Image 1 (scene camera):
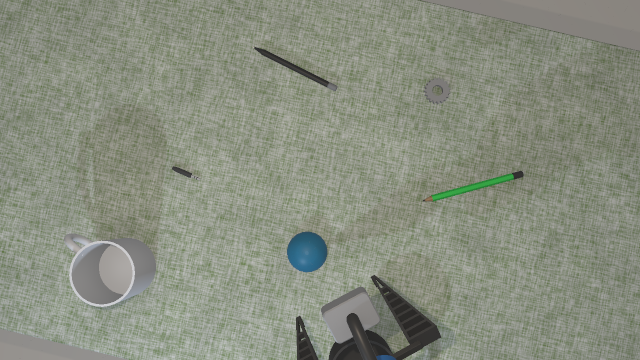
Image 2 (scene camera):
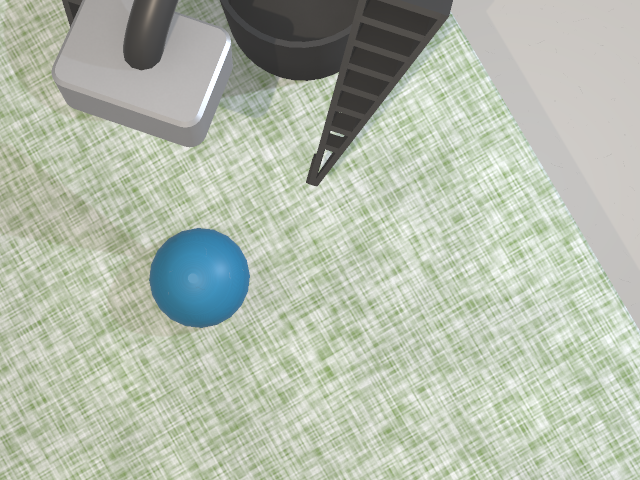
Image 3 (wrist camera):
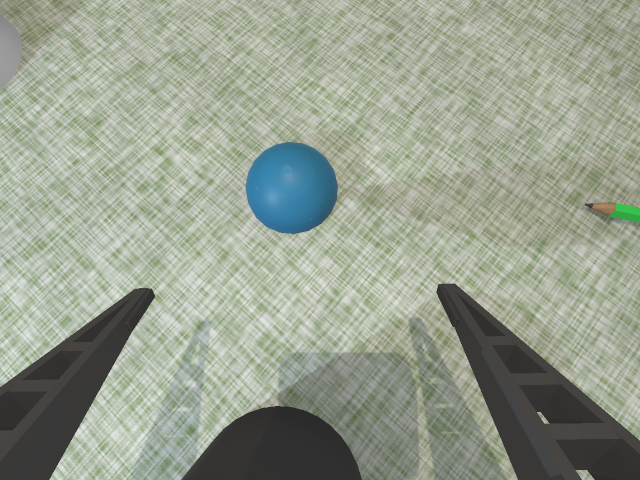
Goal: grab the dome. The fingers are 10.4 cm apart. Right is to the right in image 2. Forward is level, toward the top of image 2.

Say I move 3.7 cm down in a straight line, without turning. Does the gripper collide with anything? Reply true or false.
false
